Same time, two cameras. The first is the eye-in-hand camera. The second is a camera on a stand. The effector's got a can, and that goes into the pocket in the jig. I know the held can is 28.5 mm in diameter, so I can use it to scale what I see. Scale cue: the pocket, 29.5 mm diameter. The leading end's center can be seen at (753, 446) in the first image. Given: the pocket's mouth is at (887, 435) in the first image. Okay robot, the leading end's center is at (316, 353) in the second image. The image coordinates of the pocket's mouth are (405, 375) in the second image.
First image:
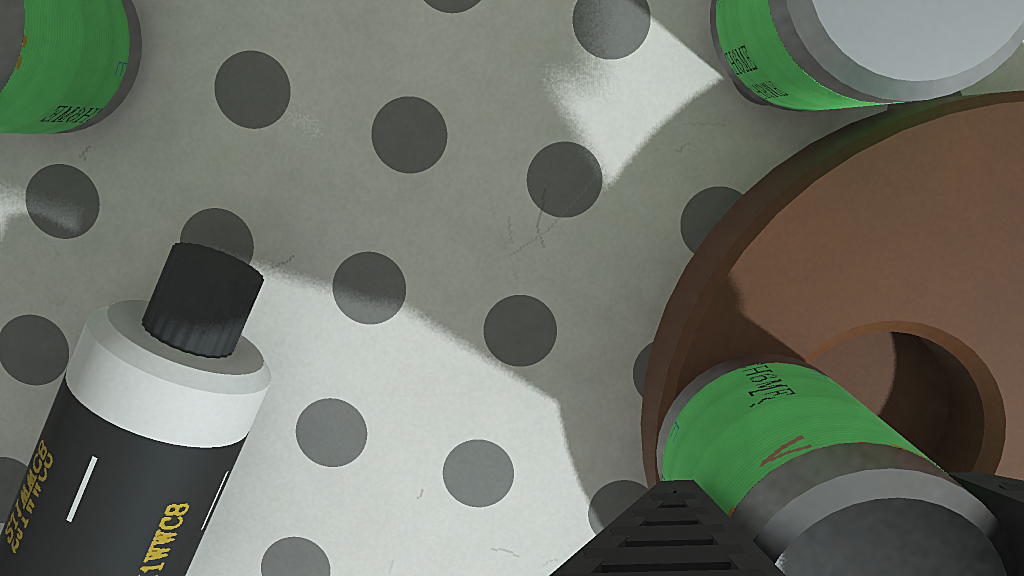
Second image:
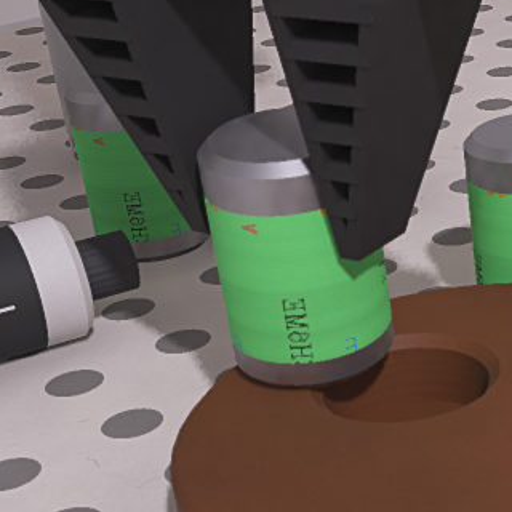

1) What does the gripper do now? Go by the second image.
Swing the can's rear end 4° to the far side, pivoting on its leading end. Move the can 15.0 mm right and 11.9 mm to the near side. Then push it straight in.
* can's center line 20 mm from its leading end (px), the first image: (802, 509)
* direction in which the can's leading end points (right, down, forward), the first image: [-0.03, -0.21, 0.98]
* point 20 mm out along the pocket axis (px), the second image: (392, 271)
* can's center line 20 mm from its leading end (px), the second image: (300, 254)
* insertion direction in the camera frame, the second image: [0.06, 0.89, 0.45]
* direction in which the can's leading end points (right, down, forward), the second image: [0.05, 0.86, 0.51]
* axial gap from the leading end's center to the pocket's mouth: 0.9 mm
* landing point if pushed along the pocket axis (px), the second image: (317, 357)
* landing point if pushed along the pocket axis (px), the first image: (751, 443)
